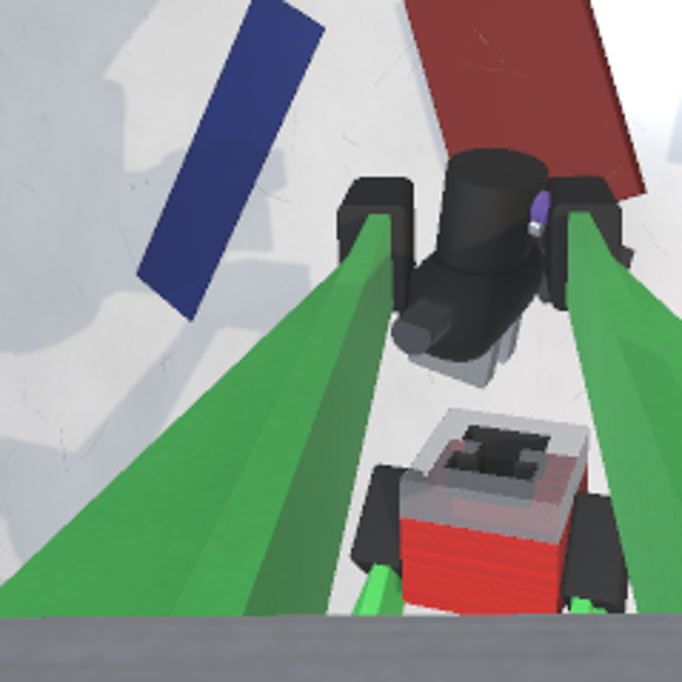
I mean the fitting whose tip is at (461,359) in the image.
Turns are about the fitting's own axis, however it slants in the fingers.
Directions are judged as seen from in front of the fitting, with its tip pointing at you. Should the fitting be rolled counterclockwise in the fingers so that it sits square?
no
